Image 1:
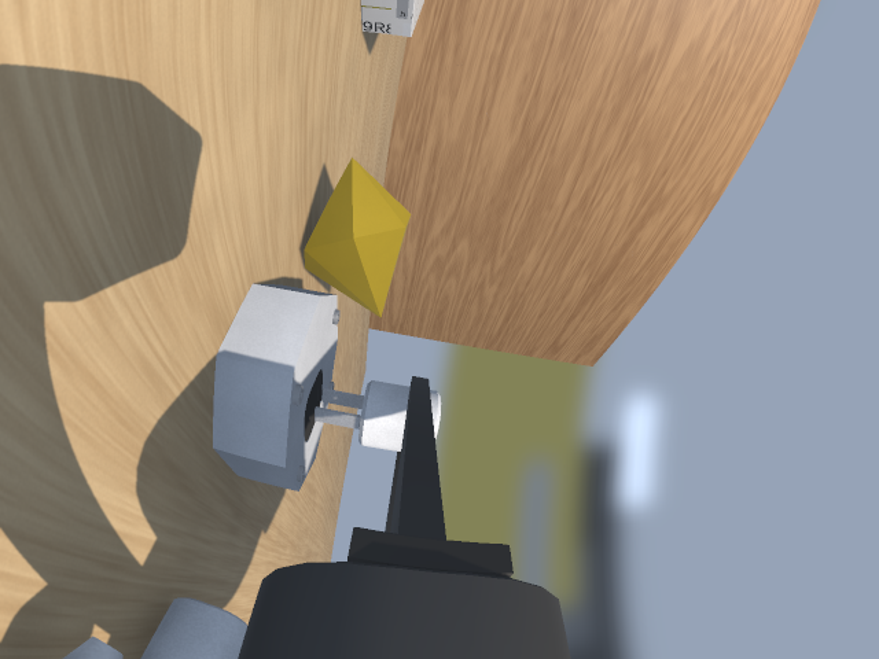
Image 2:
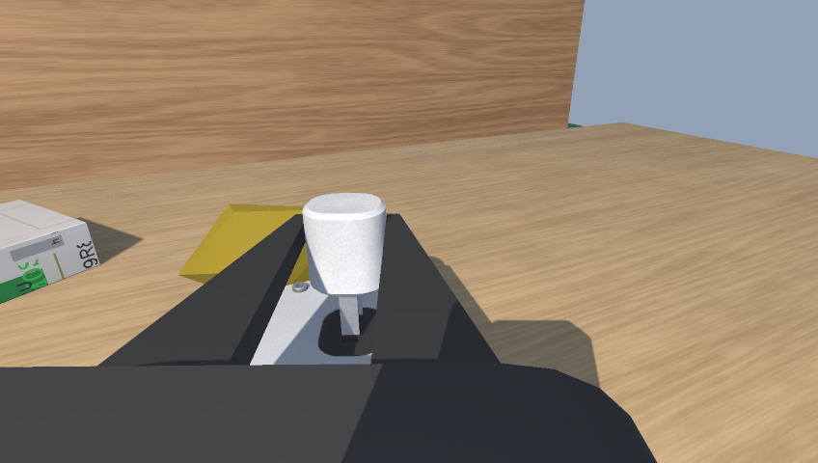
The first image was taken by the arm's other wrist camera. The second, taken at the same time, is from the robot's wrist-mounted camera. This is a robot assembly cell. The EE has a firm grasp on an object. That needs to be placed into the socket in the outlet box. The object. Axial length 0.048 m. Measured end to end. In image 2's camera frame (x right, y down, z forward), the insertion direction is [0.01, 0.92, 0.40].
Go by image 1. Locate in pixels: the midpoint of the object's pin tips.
(318, 403)
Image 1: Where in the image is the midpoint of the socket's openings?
(314, 405)
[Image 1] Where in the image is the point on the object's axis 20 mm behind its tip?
(366, 413)
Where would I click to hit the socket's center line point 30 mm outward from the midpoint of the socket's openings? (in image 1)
(386, 418)
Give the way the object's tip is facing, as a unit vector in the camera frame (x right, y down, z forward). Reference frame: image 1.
[-0.98, -0.18, -0.11]
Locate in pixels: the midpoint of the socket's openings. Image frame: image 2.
(352, 329)
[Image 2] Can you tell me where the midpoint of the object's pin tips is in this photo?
(352, 324)
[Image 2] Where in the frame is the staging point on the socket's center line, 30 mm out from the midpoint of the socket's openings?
(347, 257)
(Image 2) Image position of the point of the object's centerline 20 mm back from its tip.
(349, 277)
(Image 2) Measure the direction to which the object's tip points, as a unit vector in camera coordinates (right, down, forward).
[0.01, 0.92, 0.40]
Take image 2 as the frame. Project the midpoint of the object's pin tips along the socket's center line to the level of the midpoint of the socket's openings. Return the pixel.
(353, 327)
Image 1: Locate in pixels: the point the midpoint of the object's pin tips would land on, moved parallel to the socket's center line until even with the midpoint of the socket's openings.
(314, 403)
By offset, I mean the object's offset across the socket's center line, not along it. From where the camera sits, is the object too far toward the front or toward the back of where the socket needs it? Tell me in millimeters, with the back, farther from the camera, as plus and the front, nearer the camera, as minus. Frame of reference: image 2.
+1.2 mm
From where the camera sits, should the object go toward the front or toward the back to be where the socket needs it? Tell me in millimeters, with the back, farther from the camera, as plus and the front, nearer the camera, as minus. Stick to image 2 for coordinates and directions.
-1.2 mm
